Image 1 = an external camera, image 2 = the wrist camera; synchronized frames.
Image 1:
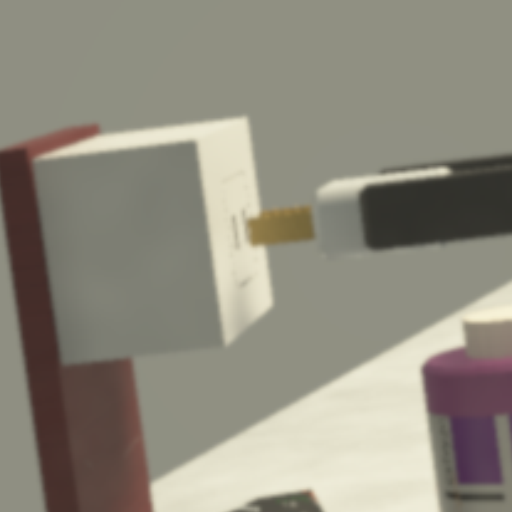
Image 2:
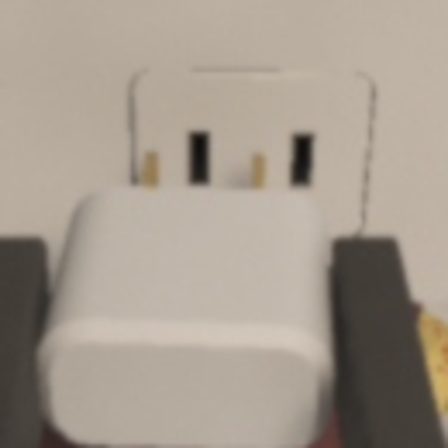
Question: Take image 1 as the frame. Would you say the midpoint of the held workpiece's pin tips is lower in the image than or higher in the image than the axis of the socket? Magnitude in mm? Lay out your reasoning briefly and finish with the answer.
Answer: Tip at (254, 229), socket at (240, 229)
Gap along the axis ≈ 4.1 mm
Pushed straight in, it lands at (236, 231)
Its miss has a component of 1.5 px down in the image
Scale that way ≈ 4.57 px/mm
Offset = 1.5 / 4.57 = 0.3 mm
Final answer: lower, 0.3 mm
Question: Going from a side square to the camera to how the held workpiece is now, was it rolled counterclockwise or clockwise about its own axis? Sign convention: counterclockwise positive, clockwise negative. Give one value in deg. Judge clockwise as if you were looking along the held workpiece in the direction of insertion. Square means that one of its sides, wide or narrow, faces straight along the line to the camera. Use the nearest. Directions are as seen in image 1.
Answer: 5
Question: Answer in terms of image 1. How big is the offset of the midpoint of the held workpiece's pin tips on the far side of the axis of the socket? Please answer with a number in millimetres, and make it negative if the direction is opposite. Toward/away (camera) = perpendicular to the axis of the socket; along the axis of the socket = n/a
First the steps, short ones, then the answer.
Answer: Image 1: tip at (254, 229), socket at (240, 229)
Image 2: tip at (205, 174), socket at (250, 159)
Let g be the gap along the axis, d the offset away from image 1's camera, and s the offset downward in image 1
s ≈ 0.3 mm
In image 1 it looks 3.1 mm out along the axis: 0.98 g + 0.18 d = 3.1
In image 2 it looks -5.5 mm across the axis (right is positive): 0.99 d - 0.14 s = -5.5
Solving: g = 4.2 mm, d = -5.5 mm
Final answer: -5.5
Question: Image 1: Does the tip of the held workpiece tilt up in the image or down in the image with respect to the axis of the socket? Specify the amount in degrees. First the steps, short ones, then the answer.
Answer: Tip at (254, 229)
20 mm back along its center line: (344, 218)
If it were straight, that would be at (345, 218)
The difference has a component of 0.3 px down in the image
At about 4.62 px/mm, that's 0.3 / 4.62 = 0.1 mm
Its rear end leans asin(0.1 / 20) = 0° that way
Final answer: 0°
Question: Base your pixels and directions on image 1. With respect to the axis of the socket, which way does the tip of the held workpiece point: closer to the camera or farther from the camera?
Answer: farther
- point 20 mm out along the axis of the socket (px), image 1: (330, 218)
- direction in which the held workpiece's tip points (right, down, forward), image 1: [-0.98, 0.11, 0.16]
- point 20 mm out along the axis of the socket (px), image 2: (253, 245)
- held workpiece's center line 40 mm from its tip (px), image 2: (185, 376)
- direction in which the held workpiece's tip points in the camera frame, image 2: [0.05, -0.57, 0.82]
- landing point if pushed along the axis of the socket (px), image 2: (205, 158)
